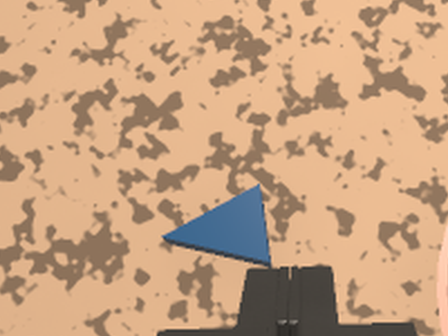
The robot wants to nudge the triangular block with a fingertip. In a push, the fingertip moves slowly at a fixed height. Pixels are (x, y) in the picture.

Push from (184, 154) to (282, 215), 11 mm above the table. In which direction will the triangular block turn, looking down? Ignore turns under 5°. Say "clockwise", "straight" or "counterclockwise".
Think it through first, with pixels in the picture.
In the picture, it goes mostly right.
The center of mass is at (232, 231).
The push's line passes above the center of mass.
Pushing right, above the center of mass, turns it clockwise.
Answer: clockwise
